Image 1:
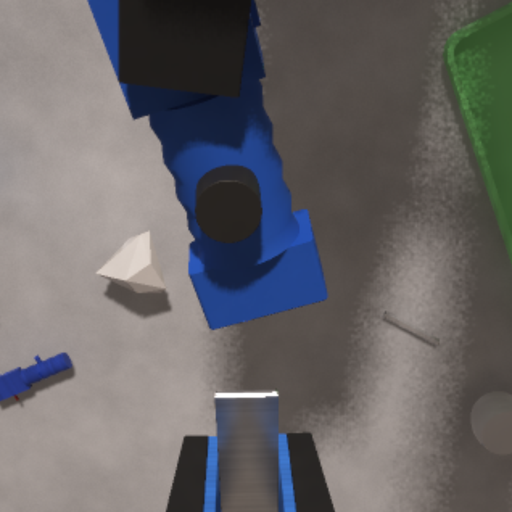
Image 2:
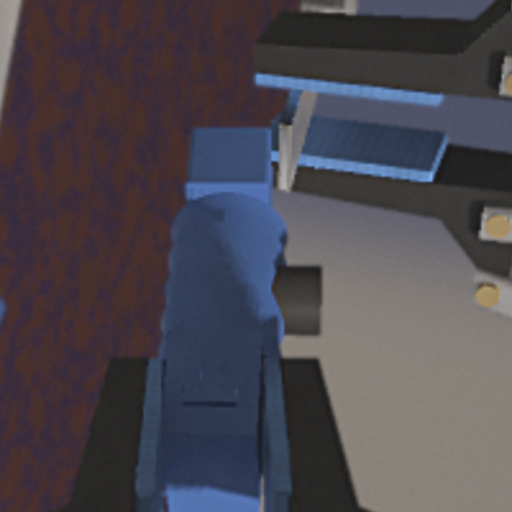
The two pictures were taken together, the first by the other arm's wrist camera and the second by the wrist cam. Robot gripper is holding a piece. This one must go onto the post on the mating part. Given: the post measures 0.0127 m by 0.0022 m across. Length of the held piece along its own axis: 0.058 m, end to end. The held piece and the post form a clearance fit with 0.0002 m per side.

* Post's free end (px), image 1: (246, 391)
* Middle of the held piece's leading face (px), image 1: (266, 298)
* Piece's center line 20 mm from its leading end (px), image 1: (237, 204)
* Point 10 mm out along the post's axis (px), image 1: (245, 347)
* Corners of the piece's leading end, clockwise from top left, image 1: (210, 296), (321, 265), (328, 300), (209, 331)
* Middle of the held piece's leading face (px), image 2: (233, 181)
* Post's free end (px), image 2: (284, 159)
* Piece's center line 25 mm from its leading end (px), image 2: (225, 296)
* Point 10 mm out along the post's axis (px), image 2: (276, 186)
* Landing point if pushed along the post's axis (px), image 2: (250, 134)
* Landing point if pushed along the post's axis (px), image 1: (267, 375)
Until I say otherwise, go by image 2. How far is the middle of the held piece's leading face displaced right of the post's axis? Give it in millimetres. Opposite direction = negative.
-7.0
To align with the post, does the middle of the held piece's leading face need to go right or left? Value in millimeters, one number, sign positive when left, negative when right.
-7.0
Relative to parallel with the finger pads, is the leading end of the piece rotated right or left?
Right
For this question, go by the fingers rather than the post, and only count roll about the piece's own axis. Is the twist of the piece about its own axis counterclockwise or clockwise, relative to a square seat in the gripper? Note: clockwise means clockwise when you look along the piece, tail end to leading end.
Counterclockwise
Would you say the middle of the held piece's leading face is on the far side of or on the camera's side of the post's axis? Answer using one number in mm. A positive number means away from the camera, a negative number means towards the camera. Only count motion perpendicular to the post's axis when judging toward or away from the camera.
-2.6
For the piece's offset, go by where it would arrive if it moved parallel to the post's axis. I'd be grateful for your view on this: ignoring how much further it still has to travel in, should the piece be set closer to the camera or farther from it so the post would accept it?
farther
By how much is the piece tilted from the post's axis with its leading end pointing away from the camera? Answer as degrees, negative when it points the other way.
-13
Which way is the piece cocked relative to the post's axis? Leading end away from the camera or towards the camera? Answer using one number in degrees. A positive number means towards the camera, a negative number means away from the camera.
13
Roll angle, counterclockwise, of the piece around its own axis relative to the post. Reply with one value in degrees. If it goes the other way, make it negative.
0
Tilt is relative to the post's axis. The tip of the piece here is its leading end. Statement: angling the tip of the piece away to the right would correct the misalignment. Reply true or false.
true
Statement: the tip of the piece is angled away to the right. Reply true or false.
false
